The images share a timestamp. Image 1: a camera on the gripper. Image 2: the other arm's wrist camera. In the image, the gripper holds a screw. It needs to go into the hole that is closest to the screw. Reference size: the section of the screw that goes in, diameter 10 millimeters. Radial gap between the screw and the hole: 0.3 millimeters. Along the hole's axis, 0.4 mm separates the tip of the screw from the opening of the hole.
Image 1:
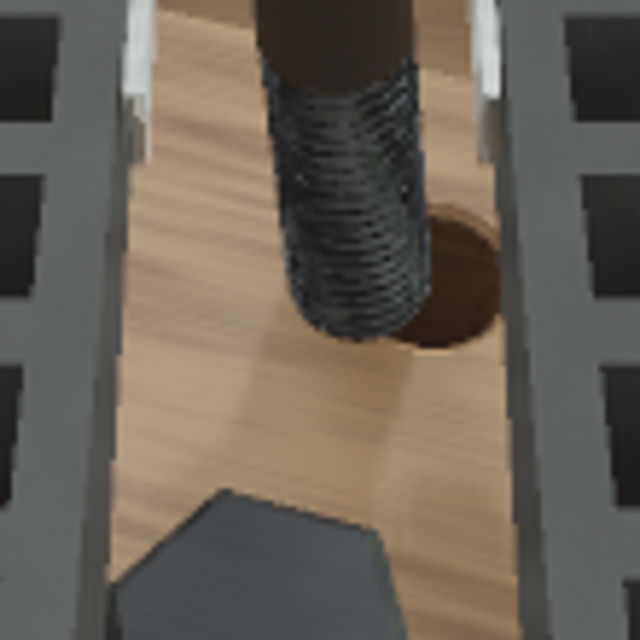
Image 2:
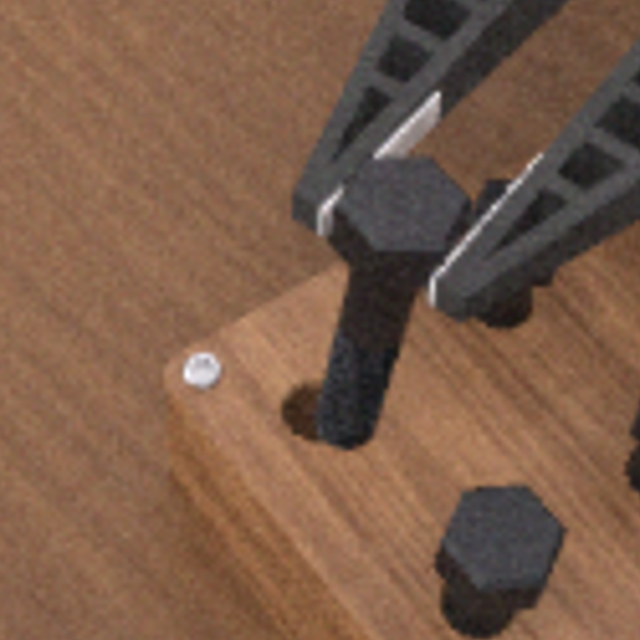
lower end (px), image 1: [359, 280]
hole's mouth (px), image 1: [430, 275]
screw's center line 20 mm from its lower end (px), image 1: [343, 109]
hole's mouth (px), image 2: [317, 411]
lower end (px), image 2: [344, 424]
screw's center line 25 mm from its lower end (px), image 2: [368, 336]
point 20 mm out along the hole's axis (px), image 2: [326, 340]
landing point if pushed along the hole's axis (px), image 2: [344, 425]
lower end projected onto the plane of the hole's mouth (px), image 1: [359, 283]

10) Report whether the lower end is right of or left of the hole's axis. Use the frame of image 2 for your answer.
right

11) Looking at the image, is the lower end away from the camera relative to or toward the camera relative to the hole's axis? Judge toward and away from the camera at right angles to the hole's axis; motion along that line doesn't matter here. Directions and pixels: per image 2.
toward

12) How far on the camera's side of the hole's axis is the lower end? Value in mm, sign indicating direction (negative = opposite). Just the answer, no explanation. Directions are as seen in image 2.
1.9

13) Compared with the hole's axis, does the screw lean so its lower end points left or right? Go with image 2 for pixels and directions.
left

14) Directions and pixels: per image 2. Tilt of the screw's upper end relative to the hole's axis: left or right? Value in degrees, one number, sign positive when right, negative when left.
3

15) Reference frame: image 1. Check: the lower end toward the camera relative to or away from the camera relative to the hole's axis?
toward

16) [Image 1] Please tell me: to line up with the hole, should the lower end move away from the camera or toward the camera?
away
